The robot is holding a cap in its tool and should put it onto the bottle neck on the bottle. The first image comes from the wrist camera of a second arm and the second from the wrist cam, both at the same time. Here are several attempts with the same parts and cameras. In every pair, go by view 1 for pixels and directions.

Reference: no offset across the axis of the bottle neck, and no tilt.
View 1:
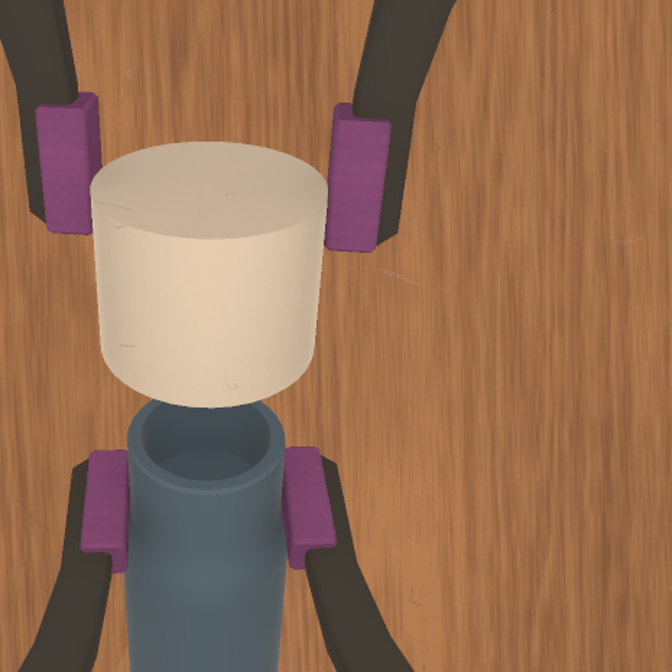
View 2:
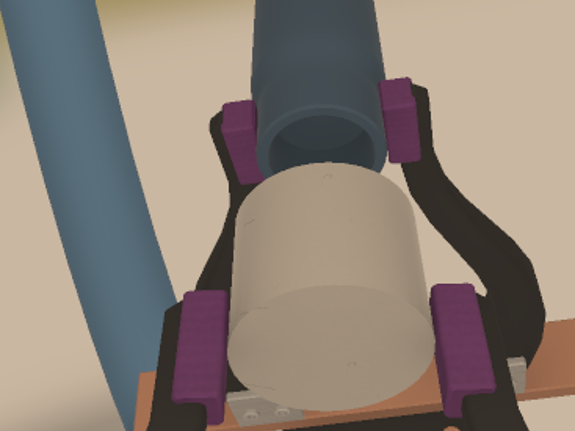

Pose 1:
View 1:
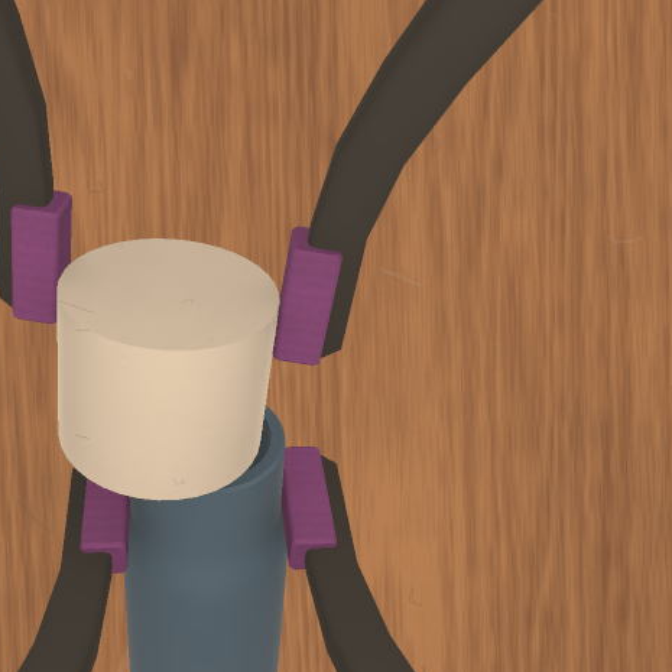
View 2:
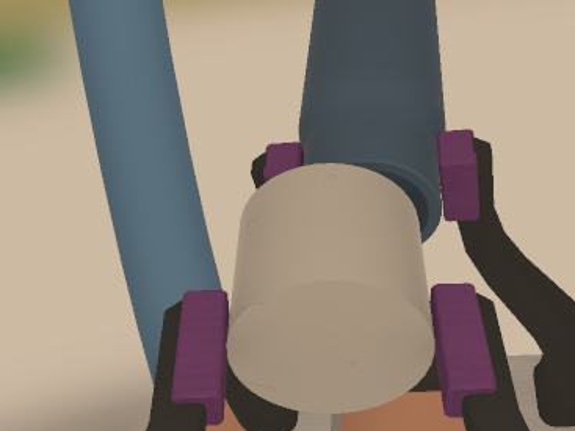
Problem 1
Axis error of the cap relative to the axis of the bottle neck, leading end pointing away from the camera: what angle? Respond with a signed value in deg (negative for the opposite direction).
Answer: -2
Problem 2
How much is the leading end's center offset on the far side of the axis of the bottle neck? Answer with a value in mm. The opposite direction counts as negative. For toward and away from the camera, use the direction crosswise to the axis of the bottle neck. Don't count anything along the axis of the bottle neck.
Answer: -1.2
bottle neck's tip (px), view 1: (206, 433)
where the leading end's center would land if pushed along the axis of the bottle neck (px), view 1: (160, 439)
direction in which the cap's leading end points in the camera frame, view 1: [-0.07, 0.89, 0.45]
